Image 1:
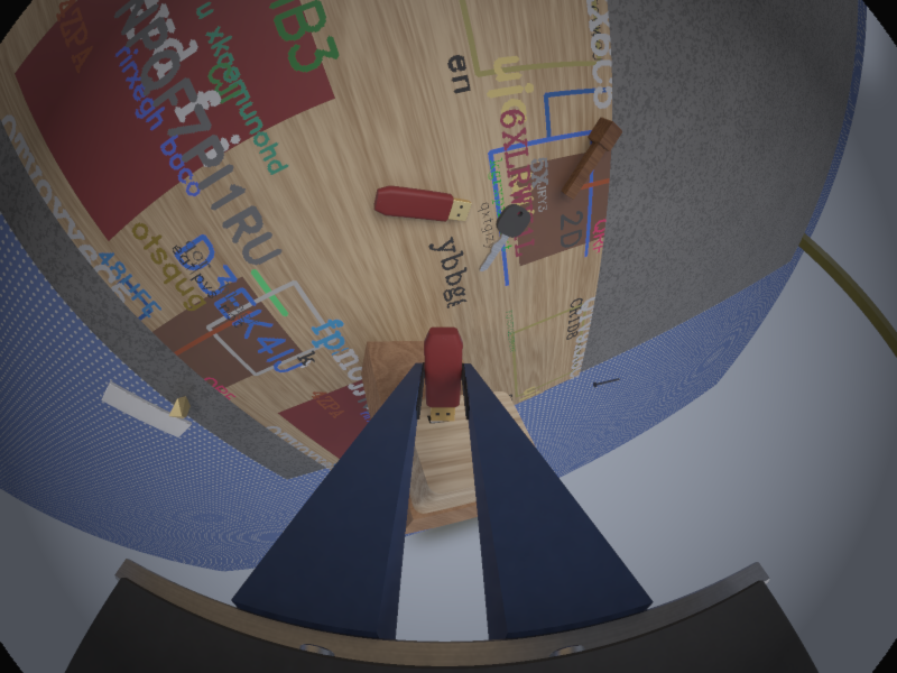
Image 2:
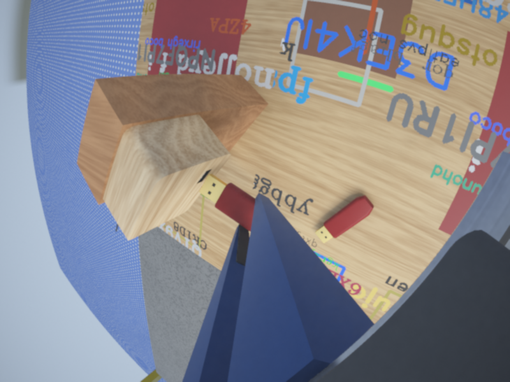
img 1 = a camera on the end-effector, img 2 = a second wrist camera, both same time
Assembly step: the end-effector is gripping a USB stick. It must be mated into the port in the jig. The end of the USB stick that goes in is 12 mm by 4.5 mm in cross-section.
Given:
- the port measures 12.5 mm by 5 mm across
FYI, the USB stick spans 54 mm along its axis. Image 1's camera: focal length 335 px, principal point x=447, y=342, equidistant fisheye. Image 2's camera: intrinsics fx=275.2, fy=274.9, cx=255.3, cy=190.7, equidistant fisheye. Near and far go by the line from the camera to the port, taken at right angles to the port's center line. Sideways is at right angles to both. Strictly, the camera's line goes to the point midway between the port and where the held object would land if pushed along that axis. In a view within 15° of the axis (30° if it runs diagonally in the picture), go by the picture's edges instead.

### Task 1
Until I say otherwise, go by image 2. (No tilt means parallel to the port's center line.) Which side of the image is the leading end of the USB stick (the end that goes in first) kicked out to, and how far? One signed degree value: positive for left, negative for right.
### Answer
18°

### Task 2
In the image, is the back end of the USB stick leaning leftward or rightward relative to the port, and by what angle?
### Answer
Rightward, 18°

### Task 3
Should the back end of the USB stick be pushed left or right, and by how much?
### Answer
Left, 18°

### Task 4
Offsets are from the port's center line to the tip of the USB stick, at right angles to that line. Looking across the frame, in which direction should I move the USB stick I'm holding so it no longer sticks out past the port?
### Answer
To the right.

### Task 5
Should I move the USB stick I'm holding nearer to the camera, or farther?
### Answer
I should move it farther.
